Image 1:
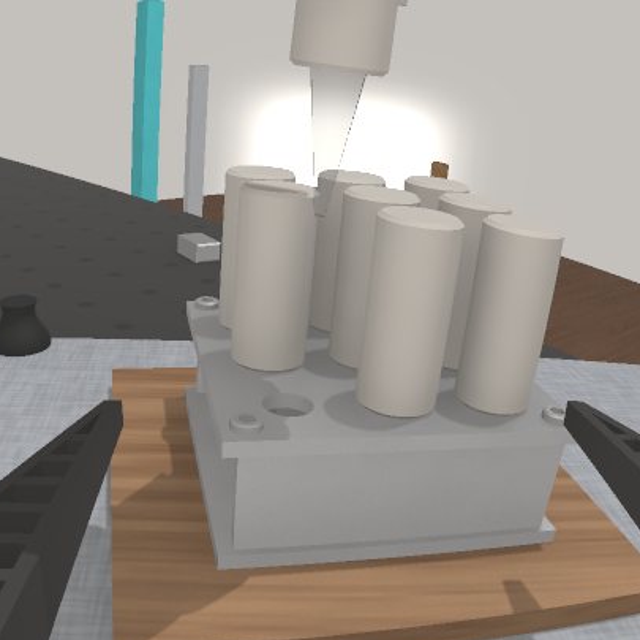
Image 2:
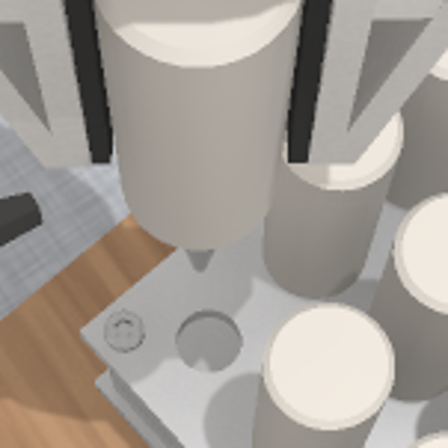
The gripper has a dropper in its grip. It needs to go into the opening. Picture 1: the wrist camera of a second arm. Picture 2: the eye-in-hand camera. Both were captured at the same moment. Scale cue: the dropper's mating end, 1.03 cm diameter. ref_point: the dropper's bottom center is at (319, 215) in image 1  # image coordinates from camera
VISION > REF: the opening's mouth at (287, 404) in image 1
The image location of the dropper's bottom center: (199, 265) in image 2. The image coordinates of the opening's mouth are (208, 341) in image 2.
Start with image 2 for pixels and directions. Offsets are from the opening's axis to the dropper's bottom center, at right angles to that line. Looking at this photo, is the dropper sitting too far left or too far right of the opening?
It's sitting too far left.
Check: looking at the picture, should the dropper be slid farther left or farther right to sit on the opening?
Farther right
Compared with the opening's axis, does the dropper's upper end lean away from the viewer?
no
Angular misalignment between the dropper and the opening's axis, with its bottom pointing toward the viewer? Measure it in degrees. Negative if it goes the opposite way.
-3
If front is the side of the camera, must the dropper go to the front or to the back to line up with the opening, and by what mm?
To the back, 3.9 mm.
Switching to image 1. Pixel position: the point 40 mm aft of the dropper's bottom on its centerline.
(346, 5)
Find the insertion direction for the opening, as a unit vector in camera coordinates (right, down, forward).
[-0.06, 0.88, 0.47]
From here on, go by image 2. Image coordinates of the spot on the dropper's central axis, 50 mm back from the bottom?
(198, 81)
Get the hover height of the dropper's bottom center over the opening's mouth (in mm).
41.7 mm
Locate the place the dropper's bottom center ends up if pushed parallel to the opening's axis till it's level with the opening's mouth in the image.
(201, 363)
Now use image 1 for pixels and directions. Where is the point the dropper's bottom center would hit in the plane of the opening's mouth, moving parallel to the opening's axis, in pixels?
(301, 412)
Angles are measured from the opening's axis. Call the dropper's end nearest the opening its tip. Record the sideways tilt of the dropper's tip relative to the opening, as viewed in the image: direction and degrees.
Left, 2°
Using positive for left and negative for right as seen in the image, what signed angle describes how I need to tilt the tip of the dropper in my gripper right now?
-2°
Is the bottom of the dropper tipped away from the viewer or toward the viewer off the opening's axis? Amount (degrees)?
away, 1°
